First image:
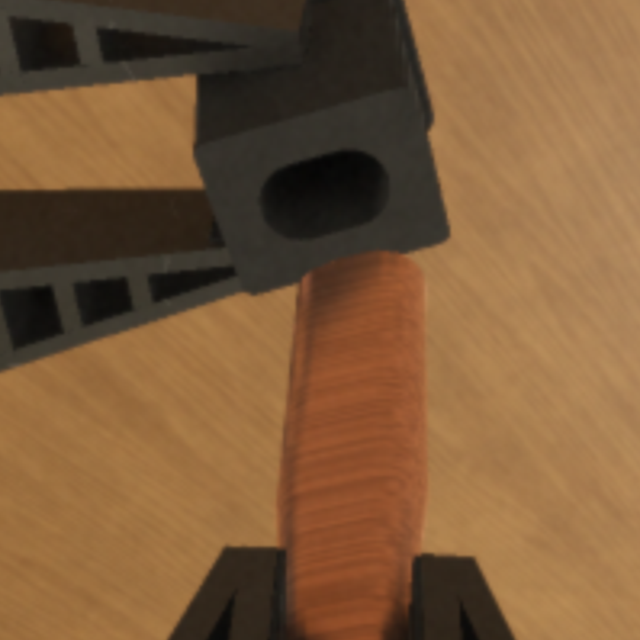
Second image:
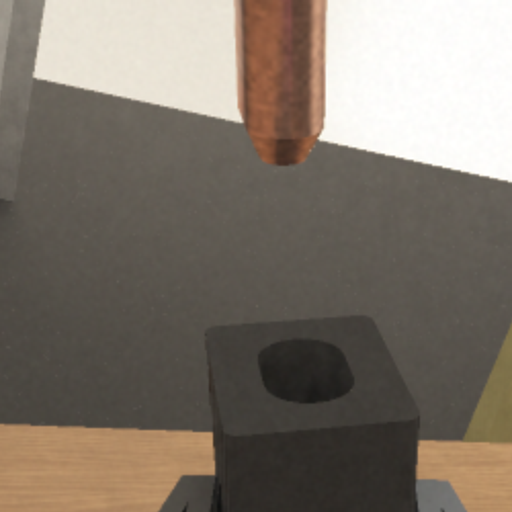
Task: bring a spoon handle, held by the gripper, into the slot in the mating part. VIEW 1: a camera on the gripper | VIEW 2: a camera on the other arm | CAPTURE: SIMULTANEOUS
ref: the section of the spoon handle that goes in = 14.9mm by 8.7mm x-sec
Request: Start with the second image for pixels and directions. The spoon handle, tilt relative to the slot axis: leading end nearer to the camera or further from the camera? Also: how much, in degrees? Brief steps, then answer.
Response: If it were straight, the spoon handle would be seen about 74° from end-on
It's seen about 69° from end-on
Its rear end leans 74 - 69 = 5° nearer to the camera, so its leading end points further from the camera
Final answer: Further, 5°
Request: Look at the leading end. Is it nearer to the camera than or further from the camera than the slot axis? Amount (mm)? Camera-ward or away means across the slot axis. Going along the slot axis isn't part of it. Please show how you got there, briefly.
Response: The second image: leading end at [280, 150], slot at [304, 369]
The first image: leading end at [361, 273], slot at [324, 195]
Let g be the gap along the axis, d the offset away from the second image's camera, and s the offset to the right in the second image
s ≈ -2.3 mm
In the second image it looks 24.4 mm out along the axis: 0.89 g + 0.46 d = 24.4
In the first image it looks 3.3 mm across the axis (right is positive): 1.0 d + 0.05 s = 3.3
Solving: g = 25.7 mm, d = 3.4 mm
Final answer: Further, 3.4 mm
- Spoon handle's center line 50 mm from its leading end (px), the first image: [349, 555]
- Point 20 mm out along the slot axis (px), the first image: [332, 271]
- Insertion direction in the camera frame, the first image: [-0.08, -0.61, 0.79]
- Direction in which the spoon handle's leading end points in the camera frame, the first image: [0.01, -0.63, 0.77]
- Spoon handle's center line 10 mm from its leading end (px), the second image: [279, 57]
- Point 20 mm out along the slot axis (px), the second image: [302, 210]
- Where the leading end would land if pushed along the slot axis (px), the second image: [285, 357]
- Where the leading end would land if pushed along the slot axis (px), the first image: [348, 175]
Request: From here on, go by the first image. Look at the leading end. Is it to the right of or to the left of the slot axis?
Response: Right
